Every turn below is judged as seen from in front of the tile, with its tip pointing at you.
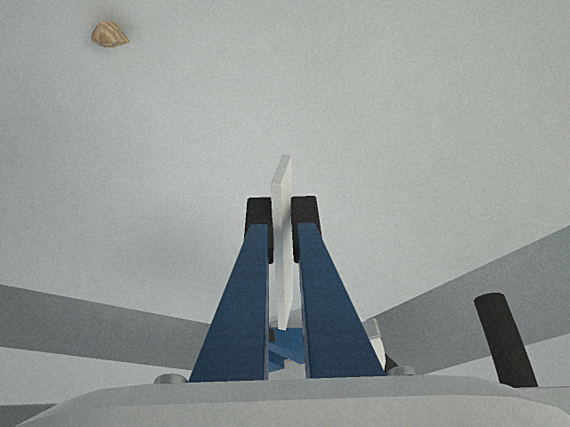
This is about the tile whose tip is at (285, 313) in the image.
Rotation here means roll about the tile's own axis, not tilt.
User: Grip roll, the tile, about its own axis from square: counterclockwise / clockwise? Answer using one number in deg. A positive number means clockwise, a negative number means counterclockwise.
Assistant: -13.1

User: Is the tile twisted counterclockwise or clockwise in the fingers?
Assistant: counterclockwise
